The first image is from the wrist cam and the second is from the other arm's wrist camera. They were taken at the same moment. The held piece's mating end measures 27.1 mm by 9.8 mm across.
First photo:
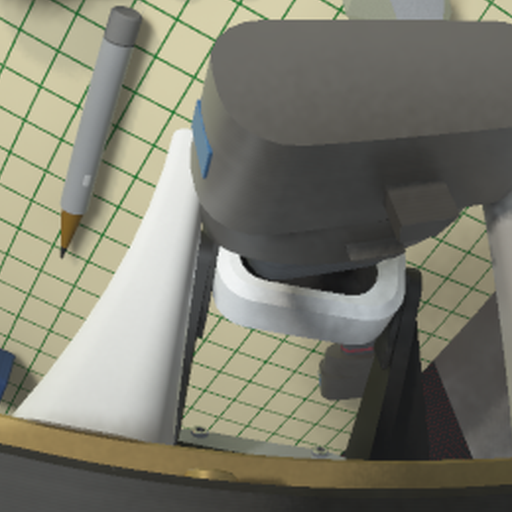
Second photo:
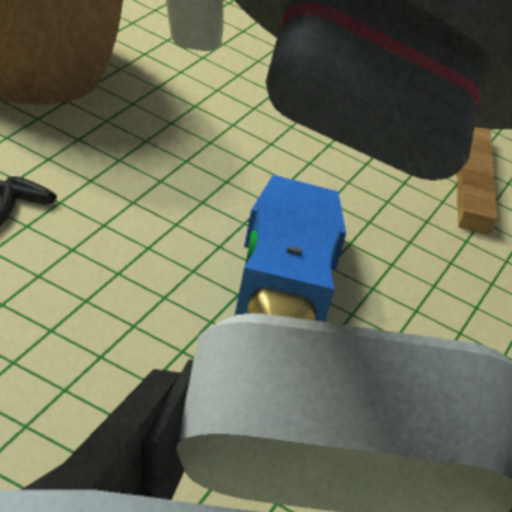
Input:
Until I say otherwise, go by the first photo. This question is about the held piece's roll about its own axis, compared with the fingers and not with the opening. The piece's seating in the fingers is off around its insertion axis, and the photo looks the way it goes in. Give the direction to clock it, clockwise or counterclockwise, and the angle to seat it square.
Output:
clockwise, 18.4°

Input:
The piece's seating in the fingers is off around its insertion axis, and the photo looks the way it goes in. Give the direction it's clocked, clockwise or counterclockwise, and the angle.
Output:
counterclockwise, 18.4°

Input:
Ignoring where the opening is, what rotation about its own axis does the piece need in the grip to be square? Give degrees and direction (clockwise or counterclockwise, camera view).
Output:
18.4° clockwise

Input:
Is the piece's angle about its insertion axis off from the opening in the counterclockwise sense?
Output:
Yes.

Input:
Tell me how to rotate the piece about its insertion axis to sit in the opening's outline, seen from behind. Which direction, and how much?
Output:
Clockwise, 22.7 degrees

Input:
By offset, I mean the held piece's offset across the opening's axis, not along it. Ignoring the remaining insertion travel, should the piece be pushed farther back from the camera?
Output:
Yes.

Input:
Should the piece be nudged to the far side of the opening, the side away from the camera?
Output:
Yes

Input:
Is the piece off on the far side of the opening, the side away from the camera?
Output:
No

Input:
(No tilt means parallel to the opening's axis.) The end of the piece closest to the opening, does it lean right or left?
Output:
It leans left.

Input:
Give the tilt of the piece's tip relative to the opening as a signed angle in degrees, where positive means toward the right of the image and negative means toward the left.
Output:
-3.7°
